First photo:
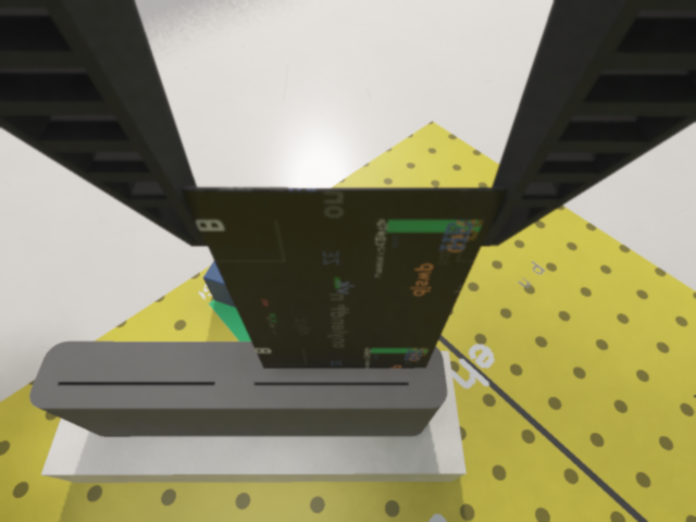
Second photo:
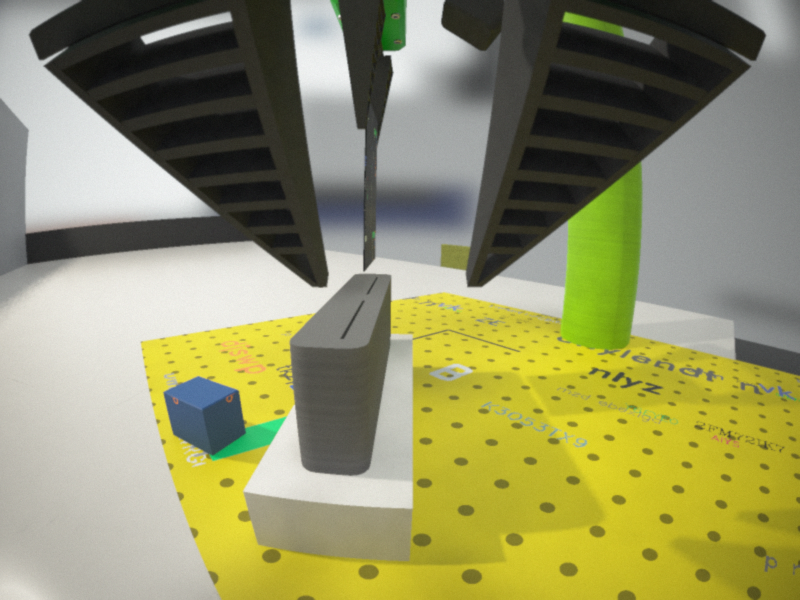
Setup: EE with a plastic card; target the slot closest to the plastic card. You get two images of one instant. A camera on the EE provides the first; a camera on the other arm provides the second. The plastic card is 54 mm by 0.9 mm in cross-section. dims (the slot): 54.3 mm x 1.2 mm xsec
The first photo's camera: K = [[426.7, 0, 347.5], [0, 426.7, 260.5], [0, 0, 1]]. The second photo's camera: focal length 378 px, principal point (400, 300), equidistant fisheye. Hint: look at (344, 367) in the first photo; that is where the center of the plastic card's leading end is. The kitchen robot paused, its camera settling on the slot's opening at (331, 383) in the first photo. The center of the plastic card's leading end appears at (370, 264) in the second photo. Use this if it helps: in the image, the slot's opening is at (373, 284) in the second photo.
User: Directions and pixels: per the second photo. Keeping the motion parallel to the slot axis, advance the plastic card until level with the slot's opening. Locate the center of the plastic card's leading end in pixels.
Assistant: (369, 283)
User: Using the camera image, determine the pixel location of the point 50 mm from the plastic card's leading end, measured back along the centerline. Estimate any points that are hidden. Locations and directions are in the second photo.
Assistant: (371, 174)
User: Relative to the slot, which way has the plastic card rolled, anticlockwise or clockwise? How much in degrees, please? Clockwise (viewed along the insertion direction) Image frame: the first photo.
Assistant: 0°
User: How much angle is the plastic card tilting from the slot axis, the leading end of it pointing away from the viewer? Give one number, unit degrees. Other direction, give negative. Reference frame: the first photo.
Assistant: 0
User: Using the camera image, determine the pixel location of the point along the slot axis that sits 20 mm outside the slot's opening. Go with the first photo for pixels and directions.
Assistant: (330, 363)
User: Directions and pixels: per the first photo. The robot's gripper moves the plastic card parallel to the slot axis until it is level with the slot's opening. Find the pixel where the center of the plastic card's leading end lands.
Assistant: (344, 377)
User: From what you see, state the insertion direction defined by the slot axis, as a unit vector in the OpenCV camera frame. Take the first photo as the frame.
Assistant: [-0.02, 0.55, 0.83]
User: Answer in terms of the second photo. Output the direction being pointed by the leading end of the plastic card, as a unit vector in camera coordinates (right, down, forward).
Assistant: [-0.02, 0.97, 0.22]
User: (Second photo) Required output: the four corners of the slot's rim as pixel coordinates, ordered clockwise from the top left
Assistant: (376, 277), (378, 277), (368, 294), (366, 293)
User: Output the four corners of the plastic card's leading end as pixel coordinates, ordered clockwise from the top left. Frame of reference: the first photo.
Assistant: (268, 366), (421, 365), (421, 368), (268, 368)
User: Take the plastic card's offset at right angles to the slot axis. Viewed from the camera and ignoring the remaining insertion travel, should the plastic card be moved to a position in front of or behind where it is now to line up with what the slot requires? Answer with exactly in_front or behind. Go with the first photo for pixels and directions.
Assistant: in_front
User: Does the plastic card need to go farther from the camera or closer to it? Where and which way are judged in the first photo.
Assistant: Closer to the camera, by 2.1 mm.
